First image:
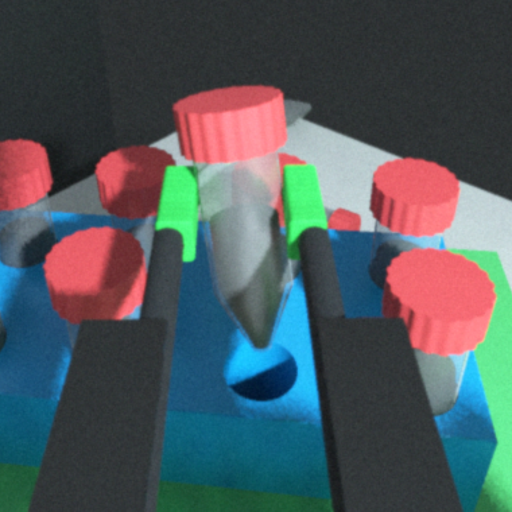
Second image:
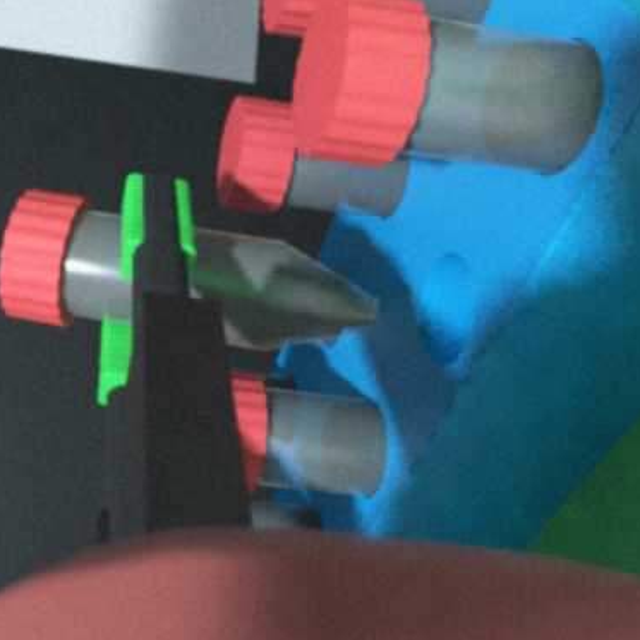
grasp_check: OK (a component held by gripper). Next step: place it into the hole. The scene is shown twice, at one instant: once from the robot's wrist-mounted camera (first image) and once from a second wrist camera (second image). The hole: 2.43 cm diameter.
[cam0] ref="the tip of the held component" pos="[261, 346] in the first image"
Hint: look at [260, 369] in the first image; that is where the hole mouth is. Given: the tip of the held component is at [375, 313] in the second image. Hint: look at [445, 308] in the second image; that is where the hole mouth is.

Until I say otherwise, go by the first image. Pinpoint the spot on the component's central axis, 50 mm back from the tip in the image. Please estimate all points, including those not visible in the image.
[240, 195]

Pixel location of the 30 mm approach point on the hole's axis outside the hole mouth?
[261, 302]

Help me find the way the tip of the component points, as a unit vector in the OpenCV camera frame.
[0.13, 0.95, 0.30]

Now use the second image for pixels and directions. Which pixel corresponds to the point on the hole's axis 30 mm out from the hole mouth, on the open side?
[309, 290]

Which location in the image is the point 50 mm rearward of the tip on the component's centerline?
[142, 273]

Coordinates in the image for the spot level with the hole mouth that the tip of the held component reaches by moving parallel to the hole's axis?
[453, 323]

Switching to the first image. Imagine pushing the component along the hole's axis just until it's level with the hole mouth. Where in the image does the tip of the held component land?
[261, 382]

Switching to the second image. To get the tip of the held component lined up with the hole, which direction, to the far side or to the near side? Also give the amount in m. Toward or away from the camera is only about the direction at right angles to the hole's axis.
far side, 0.0041 m

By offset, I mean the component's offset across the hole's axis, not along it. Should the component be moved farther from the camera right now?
Yes

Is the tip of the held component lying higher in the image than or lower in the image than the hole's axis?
lower

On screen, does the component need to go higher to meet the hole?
Yes

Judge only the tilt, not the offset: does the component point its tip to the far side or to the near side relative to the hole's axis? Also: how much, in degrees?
near side, 15°

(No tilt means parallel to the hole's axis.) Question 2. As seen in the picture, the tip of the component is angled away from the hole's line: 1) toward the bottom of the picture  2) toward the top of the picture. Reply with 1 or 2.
1
